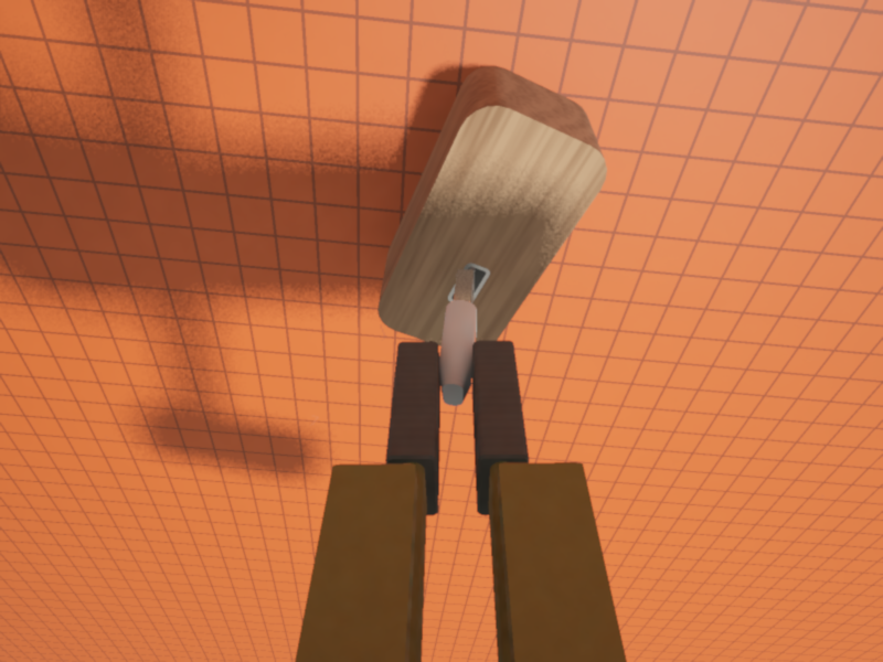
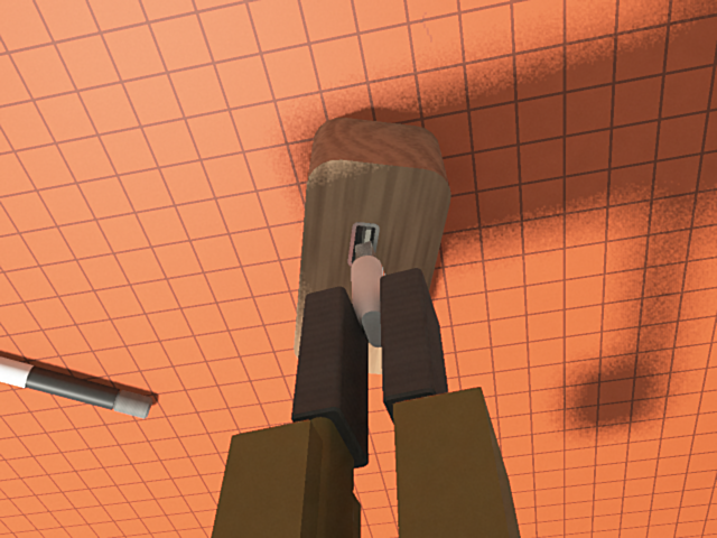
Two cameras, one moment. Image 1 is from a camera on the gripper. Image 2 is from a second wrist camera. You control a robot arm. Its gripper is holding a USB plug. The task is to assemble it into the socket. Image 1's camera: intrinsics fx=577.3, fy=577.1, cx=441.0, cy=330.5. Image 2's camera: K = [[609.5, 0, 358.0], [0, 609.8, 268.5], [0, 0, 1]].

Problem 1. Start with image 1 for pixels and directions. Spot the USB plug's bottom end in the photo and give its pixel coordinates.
x=465, y=284
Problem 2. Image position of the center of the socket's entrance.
x=468, y=285
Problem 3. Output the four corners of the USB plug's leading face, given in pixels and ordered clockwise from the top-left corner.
x=457, y=268, x=474, y=269, x=474, y=299, x=457, y=298
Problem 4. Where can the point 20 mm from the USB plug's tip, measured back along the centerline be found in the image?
x=459, y=342
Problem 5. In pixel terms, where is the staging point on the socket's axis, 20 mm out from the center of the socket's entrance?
x=468, y=333
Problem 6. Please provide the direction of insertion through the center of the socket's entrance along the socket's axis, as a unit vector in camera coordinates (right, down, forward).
[0.03, -0.67, 0.74]
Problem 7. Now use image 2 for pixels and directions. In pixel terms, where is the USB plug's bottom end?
x=369, y=262
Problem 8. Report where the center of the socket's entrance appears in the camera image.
x=363, y=245
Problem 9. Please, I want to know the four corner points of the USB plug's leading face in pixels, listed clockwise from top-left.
x=354, y=245, x=370, y=240, x=383, y=278, x=368, y=283
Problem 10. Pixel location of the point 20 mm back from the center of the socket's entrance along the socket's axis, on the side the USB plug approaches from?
x=363, y=290
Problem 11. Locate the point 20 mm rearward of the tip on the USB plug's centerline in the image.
x=372, y=296
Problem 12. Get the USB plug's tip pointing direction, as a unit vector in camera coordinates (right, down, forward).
[-0.02, -0.43, 0.90]
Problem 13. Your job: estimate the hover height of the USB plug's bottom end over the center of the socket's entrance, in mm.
3.7
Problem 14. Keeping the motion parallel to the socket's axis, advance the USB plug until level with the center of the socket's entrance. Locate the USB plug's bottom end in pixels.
x=369, y=254
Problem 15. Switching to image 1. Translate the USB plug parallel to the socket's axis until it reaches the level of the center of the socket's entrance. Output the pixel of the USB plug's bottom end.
x=465, y=276
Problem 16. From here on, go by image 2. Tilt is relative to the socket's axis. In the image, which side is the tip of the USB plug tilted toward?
Left
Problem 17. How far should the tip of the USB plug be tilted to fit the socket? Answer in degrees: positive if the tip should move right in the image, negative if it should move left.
+2°
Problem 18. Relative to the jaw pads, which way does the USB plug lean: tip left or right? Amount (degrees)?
6° left
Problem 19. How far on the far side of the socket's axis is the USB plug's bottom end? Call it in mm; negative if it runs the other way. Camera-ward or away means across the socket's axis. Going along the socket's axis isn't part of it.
2.9
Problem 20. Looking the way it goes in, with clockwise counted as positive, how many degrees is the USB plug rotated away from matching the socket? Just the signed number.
-25
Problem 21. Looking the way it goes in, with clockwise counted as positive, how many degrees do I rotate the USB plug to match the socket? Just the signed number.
+25
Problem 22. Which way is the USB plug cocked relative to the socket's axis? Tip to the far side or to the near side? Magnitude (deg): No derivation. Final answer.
11° to the far side
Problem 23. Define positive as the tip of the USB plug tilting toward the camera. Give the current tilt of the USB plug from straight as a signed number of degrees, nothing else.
-11
